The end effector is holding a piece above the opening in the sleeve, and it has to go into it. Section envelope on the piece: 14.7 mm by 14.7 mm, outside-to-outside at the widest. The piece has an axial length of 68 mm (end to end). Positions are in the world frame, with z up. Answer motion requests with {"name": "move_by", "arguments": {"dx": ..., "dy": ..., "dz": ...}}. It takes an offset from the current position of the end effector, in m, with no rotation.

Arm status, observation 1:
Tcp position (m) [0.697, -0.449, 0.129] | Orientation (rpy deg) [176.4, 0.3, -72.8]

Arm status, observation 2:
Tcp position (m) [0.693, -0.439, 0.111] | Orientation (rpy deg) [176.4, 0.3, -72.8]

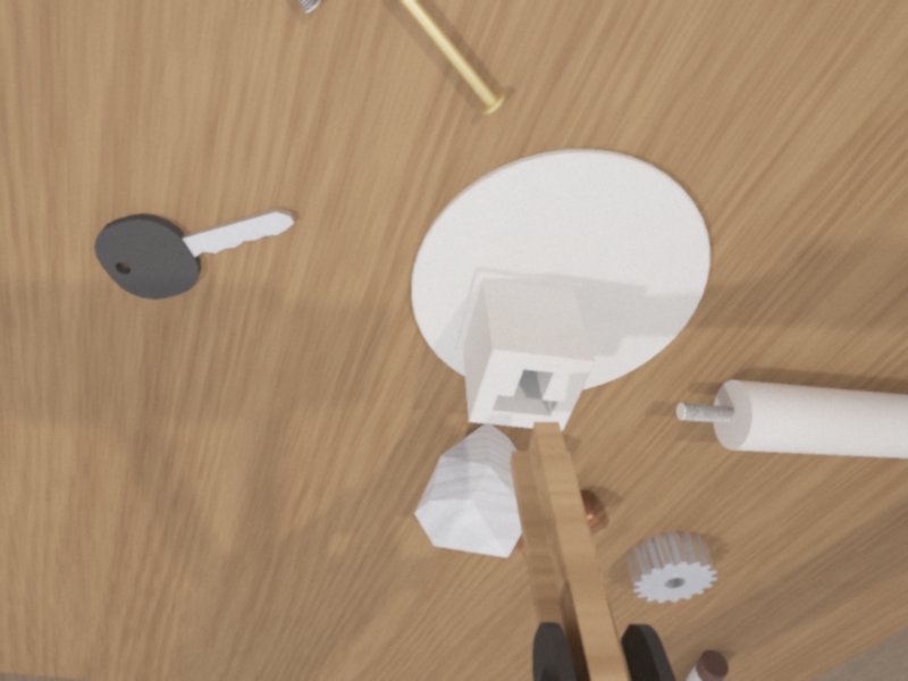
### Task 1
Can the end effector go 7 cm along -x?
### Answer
{"name": "move_by", "arguments": {"dx": -0.070, "dy": 0.000, "dz": 0.000}}
